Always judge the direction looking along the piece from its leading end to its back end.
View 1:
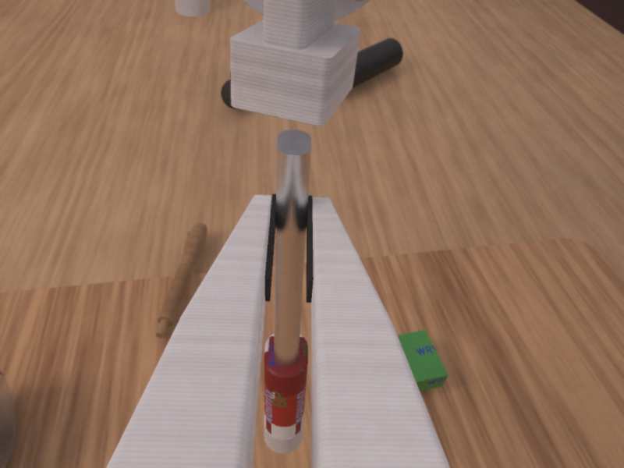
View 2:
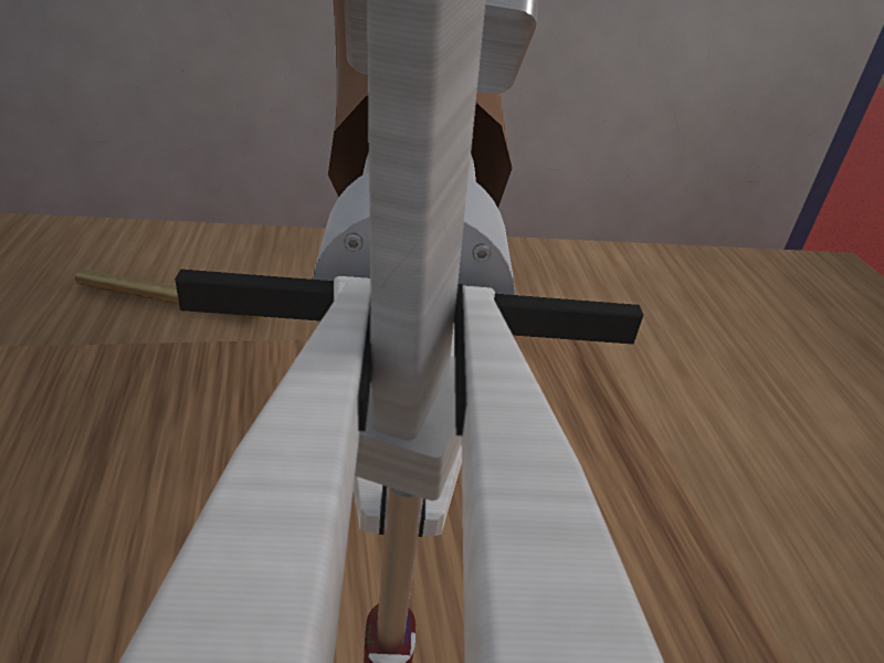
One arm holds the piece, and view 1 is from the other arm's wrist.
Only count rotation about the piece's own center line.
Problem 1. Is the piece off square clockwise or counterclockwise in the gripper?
counterclockwise
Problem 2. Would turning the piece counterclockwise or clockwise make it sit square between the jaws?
clockwise
